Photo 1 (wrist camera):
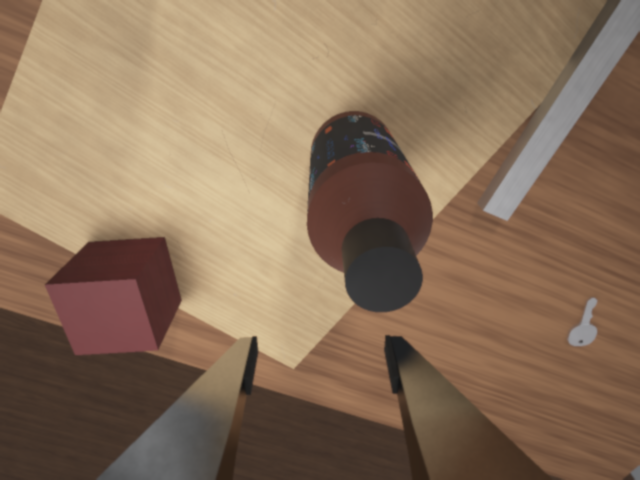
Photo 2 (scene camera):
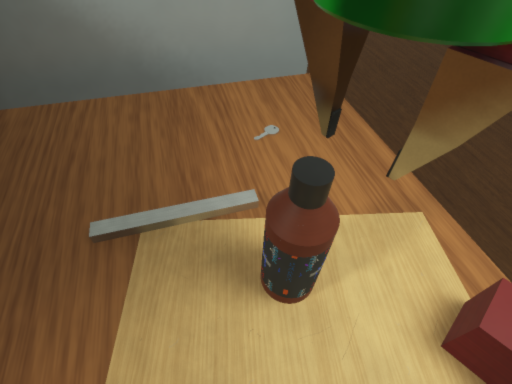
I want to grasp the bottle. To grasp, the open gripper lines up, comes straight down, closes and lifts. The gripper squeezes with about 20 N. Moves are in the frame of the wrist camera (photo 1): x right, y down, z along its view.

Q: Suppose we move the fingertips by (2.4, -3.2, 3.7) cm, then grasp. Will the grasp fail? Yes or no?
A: No

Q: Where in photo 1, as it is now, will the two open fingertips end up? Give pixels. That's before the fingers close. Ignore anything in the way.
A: (331, 239) and (430, 238)

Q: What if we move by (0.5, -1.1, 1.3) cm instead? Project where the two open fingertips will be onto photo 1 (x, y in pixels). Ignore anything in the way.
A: (277, 302) and (392, 301)

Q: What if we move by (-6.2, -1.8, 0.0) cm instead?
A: (57, 286) and (183, 285)
